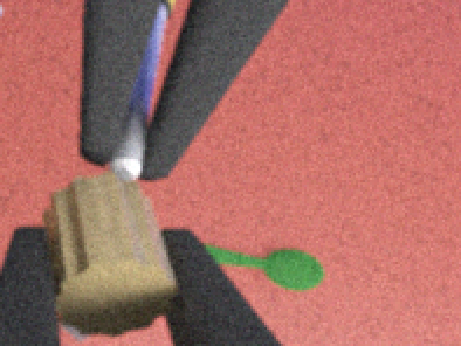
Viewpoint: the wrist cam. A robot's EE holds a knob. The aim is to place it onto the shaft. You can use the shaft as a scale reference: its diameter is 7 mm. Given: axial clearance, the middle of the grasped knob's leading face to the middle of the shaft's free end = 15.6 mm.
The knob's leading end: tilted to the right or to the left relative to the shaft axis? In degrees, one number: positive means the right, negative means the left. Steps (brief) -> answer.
Leading end at [96, 214]
20 mm back along its center line: [111, 288]
If it were straight, that would be at [79, 291]
The difference has a component of 31.3 px to the right
At about 5.54 px/mm, that's 31.3 / 5.54 = 5.6 mm
Its rear end leans asin(5.6 / 20) = 16° that way, so its leading end points to the left
Final answer: -16
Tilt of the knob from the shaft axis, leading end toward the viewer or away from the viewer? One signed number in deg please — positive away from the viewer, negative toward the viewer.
6
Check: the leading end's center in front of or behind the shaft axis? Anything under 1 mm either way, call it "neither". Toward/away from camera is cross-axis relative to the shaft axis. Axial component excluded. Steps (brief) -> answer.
Leading end at [96, 214], shaft at [123, 174]
Gap along the axis ≈ 15.6 mm
Pushed straight on, it lands at [107, 163]
Its miss has a component of 8.2 px toward the viewer
Scale that way ≈ 3.32 px/mm
Offset = 8.2 / 3.32 = 2.5 mm
Final answer: in front
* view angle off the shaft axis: 44°
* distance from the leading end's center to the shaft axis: 4.6 mm
